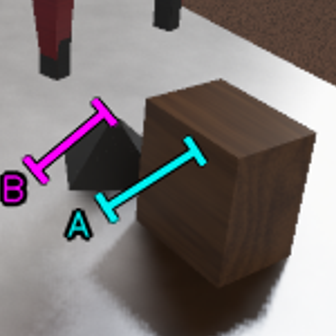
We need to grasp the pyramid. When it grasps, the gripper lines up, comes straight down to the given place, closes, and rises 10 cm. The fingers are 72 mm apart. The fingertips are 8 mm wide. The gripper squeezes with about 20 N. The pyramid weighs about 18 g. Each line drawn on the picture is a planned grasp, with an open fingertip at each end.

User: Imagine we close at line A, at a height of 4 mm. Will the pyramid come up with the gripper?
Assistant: No.
